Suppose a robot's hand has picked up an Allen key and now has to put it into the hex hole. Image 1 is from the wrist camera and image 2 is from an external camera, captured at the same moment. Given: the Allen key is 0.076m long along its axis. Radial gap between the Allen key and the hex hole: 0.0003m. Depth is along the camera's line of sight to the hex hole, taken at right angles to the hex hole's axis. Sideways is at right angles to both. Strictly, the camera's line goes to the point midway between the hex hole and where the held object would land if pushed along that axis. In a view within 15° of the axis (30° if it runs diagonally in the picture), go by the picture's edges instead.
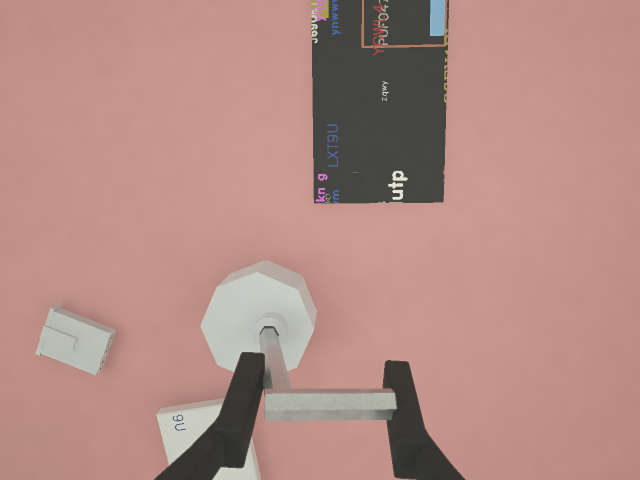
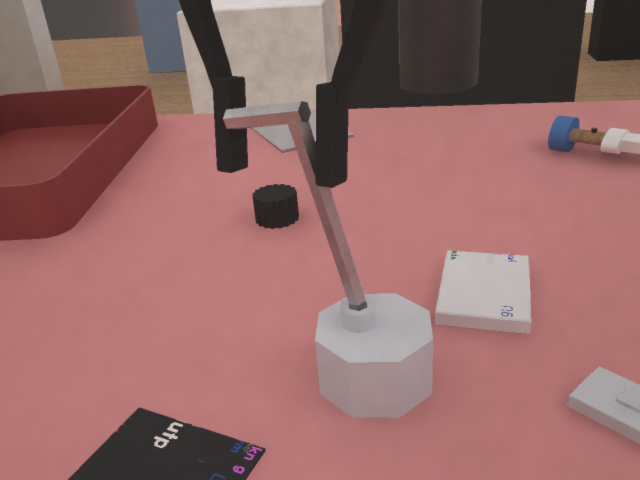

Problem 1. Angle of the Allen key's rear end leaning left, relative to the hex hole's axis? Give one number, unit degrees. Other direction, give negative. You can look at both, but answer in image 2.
13
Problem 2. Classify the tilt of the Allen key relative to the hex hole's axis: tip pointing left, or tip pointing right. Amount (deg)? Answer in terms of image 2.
13 deg right
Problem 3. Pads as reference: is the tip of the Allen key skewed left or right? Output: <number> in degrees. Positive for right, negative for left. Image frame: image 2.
9
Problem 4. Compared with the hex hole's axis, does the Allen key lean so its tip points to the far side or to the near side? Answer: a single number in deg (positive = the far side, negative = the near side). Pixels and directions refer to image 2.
3
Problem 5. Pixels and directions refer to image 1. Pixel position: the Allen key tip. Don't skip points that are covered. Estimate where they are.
(268, 336)
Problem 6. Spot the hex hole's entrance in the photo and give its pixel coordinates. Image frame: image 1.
(269, 334)
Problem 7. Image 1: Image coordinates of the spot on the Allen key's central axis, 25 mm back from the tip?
(271, 352)
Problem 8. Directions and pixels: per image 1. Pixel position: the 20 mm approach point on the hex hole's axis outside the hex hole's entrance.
(260, 355)
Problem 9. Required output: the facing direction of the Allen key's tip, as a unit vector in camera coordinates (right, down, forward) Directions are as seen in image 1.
[-0.14, -0.01, 0.99]
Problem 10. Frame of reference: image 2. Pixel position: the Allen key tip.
(357, 300)
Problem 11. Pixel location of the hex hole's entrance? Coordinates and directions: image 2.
(357, 305)
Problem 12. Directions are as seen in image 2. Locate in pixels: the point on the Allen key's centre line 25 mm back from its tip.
(338, 242)
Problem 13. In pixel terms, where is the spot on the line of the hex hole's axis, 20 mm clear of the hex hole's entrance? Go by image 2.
(355, 256)
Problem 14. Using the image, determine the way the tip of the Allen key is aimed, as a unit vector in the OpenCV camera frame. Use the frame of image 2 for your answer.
[0.29, 0.82, 0.49]
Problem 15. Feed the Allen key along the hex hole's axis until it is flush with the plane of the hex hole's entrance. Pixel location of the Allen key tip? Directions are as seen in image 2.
(357, 305)
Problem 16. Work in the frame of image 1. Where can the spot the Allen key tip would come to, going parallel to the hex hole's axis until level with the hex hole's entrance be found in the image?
(269, 334)
